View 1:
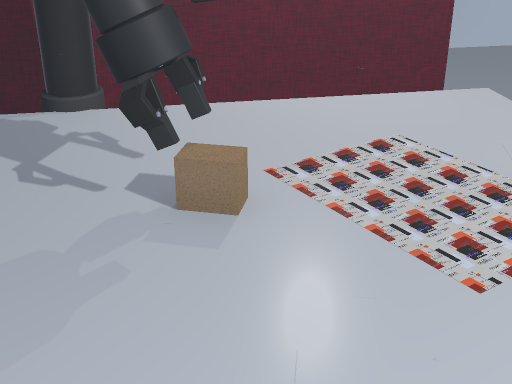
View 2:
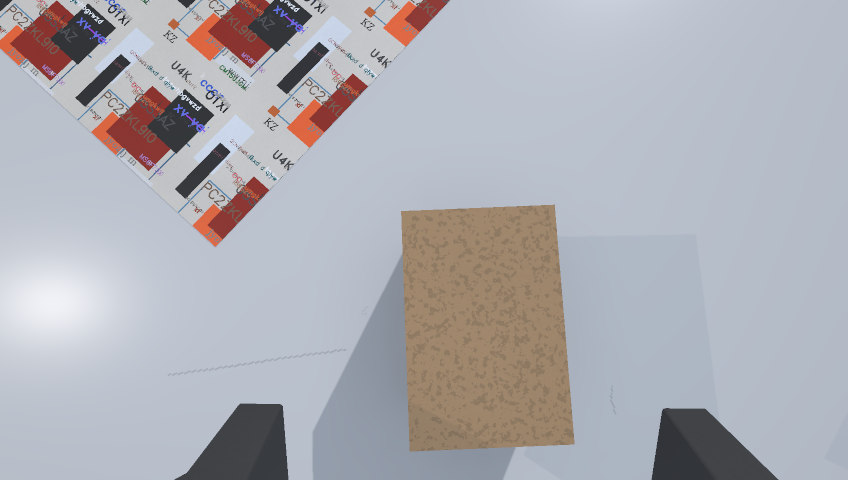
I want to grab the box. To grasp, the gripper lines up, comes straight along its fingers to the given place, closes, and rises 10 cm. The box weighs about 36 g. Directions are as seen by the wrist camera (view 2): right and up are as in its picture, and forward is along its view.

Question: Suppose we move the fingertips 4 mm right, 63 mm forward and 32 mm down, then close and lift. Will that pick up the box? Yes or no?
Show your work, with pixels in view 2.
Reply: Open fingertips: [347, 466] and [586, 469]
Their height above the table: 7 mm
Way in: clear.
Between the pads: nothing. They close 8 mm to the side of it.
Answer: No
